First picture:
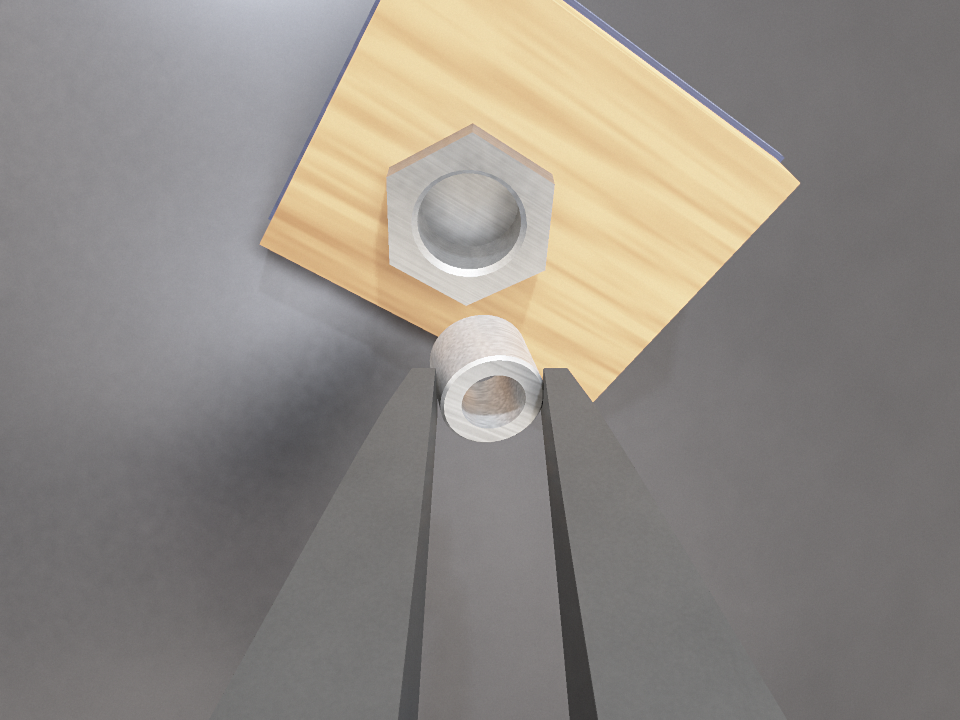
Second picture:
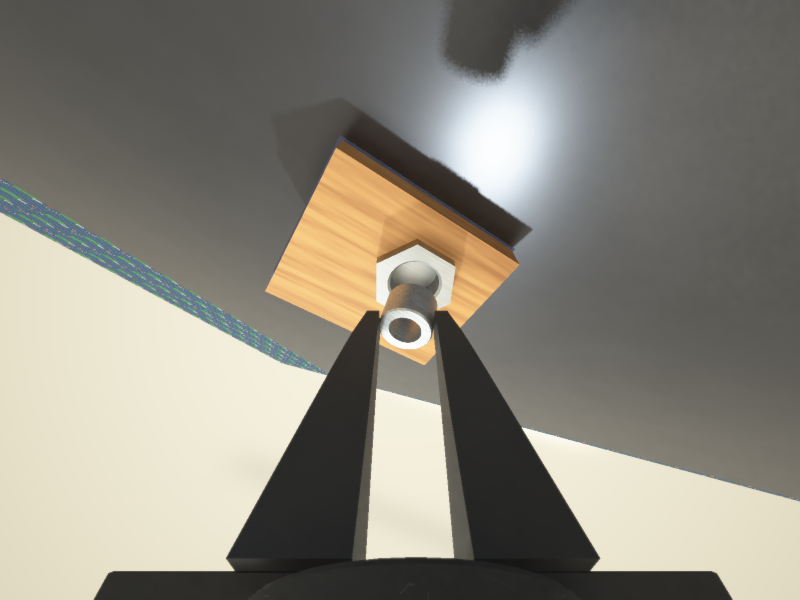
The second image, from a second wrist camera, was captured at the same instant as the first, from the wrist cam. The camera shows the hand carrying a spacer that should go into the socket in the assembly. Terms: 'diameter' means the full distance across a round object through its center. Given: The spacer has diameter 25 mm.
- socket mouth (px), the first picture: [469, 225]
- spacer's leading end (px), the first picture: [478, 357]
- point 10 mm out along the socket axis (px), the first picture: [468, 241]
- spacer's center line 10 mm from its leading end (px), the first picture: [485, 379]
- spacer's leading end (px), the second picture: [412, 304]
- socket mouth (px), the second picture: [414, 284]
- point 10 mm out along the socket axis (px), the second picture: [415, 293]
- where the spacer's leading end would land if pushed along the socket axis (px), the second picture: [410, 261]
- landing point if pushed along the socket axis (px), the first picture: [478, 274]
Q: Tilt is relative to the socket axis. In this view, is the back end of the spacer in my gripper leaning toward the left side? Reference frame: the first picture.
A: No
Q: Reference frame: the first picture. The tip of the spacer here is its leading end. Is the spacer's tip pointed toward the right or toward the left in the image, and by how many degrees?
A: Toward the left, 11°
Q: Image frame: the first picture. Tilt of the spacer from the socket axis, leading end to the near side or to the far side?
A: far side
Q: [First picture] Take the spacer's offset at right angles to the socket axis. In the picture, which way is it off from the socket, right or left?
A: right
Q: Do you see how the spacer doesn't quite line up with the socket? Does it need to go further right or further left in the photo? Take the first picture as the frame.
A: It needs to go further left.
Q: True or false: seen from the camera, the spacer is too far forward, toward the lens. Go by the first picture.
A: False
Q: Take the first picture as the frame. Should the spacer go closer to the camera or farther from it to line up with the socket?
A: Closer
